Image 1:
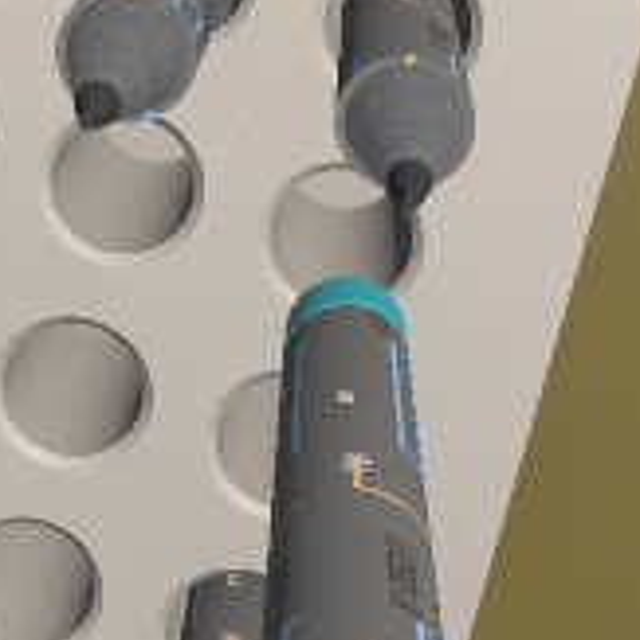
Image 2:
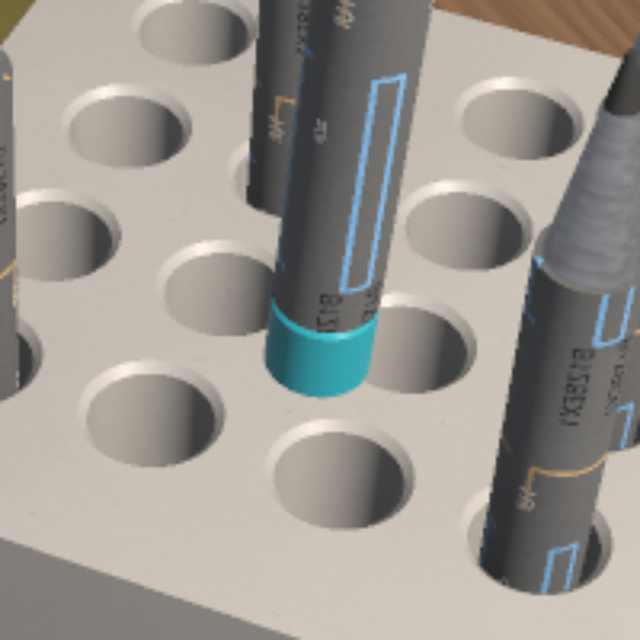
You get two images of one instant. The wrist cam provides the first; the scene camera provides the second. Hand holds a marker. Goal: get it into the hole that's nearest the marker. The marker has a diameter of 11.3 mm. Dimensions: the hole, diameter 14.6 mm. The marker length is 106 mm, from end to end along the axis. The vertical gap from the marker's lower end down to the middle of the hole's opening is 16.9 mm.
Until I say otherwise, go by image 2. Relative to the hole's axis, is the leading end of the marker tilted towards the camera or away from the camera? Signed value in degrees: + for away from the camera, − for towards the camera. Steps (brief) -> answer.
If it were straight, the marker would be seen about 45° from end-on
It's seen about 44° from end-on
Its tail end leans 45 - 44 = 1° towards the camera, so its leading end points away from the camera
So: +1
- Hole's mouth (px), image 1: (340, 242)
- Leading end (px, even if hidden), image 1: (345, 331)
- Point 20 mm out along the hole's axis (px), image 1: (338, 303)
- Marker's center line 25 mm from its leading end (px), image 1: (347, 418)
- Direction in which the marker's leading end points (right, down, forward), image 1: [-0.01, -0.18, 0.98]
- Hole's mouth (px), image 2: (339, 473)
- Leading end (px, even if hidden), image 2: (315, 365)
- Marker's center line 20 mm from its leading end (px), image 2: (336, 227)
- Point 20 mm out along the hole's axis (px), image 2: (354, 344)
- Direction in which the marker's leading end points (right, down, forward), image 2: [-0.08, 0.68, 0.72]
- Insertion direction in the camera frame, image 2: [-0.04, 0.70, 0.71]
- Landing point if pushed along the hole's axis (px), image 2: (305, 473)
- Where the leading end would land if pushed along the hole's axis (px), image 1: (347, 278)
